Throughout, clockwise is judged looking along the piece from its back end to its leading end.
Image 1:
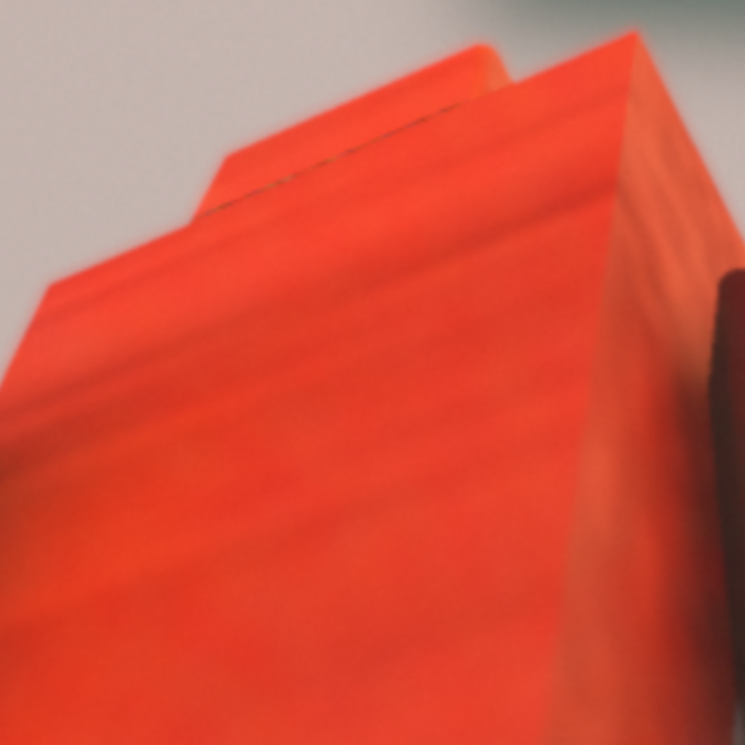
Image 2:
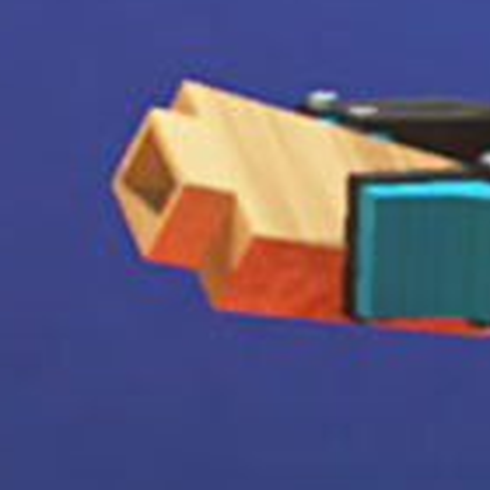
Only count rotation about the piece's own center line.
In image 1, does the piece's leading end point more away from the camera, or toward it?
Away

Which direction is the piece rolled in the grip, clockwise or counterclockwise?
Counterclockwise

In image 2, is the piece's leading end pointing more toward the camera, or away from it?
Toward
